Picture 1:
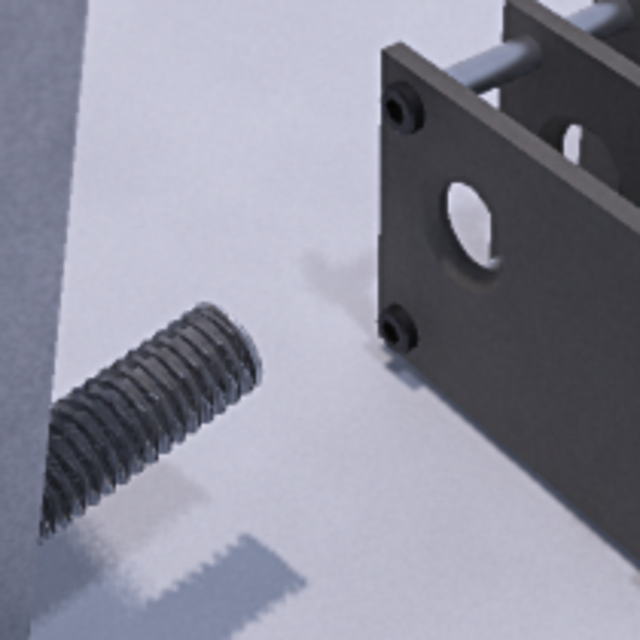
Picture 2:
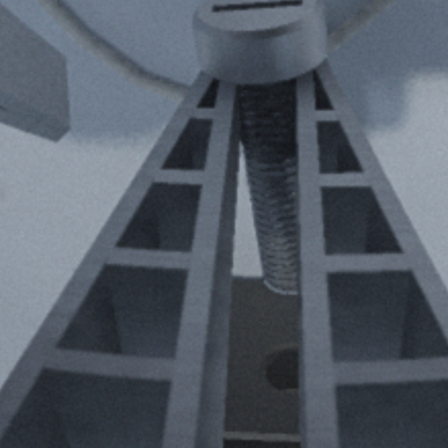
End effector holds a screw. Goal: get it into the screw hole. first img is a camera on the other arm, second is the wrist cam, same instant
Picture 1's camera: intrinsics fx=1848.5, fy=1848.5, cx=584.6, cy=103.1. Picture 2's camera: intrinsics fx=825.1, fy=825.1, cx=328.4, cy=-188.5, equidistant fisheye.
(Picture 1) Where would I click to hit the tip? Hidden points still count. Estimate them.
[230, 343]
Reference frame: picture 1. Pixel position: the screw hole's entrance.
[460, 233]
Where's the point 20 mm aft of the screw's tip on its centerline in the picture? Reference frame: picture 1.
[87, 445]
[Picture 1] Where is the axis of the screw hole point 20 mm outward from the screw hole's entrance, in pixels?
[330, 298]
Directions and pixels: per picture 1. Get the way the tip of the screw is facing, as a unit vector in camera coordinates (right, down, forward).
[0.65, -0.46, 0.60]
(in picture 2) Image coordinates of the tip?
[292, 276]
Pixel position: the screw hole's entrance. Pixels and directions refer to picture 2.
[292, 368]
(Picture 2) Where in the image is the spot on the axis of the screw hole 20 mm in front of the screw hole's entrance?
[293, 315]
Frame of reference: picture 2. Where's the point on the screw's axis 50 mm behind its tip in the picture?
[264, 65]
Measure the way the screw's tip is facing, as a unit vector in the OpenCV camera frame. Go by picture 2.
[0.08, 0.98, 0.17]
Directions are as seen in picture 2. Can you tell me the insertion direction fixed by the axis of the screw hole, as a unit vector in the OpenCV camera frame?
[-0.03, 0.97, 0.25]
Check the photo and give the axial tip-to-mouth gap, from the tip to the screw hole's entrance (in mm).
34 mm
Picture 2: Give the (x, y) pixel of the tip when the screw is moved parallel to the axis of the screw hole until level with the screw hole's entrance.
[291, 371]
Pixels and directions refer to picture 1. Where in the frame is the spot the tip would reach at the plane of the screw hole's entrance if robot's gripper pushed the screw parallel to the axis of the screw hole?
[461, 228]
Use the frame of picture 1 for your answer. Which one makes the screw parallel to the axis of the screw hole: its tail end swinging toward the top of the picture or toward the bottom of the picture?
Up
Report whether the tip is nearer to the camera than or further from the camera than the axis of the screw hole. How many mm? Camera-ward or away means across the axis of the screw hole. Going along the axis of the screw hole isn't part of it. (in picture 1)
Nearer, 1 mm
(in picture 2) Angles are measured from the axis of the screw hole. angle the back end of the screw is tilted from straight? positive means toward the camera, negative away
-5°
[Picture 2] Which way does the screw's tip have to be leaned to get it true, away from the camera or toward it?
Away
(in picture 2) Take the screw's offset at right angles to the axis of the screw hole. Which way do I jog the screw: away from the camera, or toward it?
away
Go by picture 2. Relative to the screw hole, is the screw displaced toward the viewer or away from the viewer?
Toward the viewer
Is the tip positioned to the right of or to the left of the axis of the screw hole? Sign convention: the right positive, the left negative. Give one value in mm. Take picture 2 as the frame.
0
